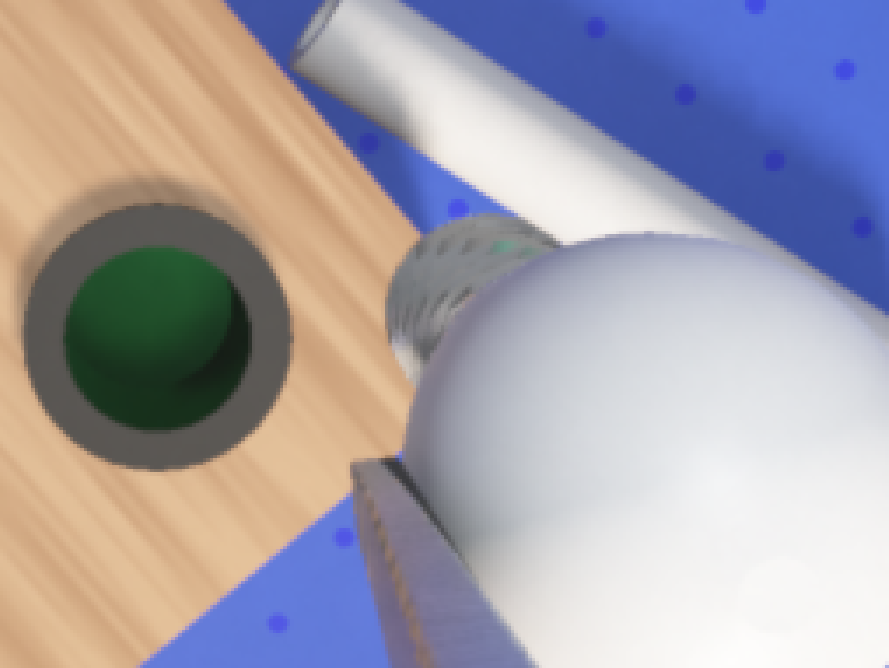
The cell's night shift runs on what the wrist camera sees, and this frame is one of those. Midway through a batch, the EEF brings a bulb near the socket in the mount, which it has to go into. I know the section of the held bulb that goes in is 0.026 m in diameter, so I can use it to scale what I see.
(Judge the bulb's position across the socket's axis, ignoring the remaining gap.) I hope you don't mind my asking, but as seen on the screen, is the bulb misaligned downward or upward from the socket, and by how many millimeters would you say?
Upward, 8.3 mm

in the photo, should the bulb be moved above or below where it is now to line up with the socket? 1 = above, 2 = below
2

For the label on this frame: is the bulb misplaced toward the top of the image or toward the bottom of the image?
Top

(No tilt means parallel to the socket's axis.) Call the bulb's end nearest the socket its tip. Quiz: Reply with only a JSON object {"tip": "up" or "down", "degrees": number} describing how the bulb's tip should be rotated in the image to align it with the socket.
{"tip": "down", "degrees": 6}

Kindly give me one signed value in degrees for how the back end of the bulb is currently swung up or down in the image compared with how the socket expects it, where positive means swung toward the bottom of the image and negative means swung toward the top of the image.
+6°

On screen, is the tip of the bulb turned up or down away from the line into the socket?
up

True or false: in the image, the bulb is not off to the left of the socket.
True
